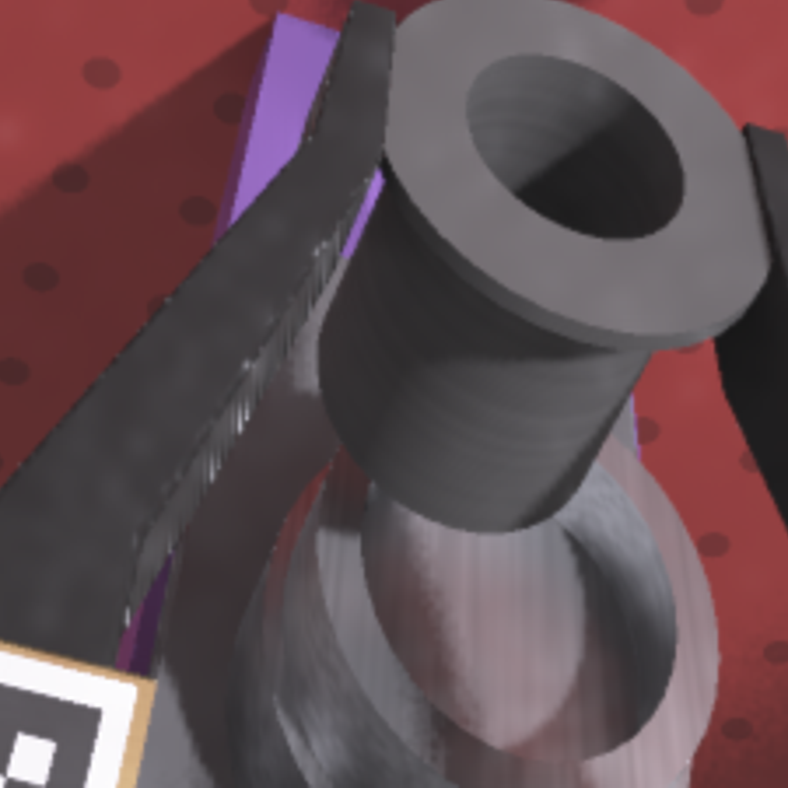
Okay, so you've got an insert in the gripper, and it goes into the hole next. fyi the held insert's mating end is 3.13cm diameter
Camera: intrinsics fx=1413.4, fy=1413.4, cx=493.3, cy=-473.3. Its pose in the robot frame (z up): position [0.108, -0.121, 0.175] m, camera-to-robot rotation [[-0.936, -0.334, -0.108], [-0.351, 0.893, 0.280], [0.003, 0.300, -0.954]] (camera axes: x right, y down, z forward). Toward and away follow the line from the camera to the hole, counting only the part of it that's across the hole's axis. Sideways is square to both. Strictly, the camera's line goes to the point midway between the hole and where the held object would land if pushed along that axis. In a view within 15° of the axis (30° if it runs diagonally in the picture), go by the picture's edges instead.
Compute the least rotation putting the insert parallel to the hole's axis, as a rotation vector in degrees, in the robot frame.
[2, 0, 0]

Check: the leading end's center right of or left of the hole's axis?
left

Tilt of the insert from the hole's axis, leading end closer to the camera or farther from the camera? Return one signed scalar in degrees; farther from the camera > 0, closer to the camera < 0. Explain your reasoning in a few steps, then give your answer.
If it were straight, the insert would be seen about 45° from end-on
It's seen about 43° from end-on
Its tail end leans 45 - 43 = 2° closer to the camera, so its leading end points farther from the camera
Answer: 2

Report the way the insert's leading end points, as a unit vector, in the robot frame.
[0.00, 1.00, -0.03]

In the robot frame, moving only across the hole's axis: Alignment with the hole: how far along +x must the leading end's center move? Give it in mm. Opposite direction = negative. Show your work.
Move right ≈ 14.1 mm, along [-0.92, 0.00, 0.40]
Move farther from the camera ≈ -1.2 mm, along [-0.40, 0.00, -0.92]
x: 14.1 × -0.92 + -1.2 × -0.4 = -12.5 mm
Answer: -12.5

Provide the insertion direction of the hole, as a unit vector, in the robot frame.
[0.00, 1.00, 0.00]

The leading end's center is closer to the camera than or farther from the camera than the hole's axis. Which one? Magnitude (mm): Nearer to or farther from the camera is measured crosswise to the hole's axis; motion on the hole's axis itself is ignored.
farther, 1.2 mm

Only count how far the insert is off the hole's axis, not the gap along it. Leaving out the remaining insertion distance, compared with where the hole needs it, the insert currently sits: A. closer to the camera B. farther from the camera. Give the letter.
B

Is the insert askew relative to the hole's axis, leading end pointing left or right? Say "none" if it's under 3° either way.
none

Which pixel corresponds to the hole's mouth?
(520, 567)

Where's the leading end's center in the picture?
(457, 381)

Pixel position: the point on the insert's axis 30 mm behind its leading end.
(561, 170)

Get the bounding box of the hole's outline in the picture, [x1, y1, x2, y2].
[361, 411, 677, 761]

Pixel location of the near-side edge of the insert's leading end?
(391, 498)

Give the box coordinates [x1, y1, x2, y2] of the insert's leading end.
[316, 255, 594, 532]

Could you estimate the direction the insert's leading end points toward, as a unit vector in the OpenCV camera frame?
[-0.35, 0.88, 0.31]

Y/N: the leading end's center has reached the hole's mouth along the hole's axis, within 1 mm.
no

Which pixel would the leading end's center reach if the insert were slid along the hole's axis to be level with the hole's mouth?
(412, 476)
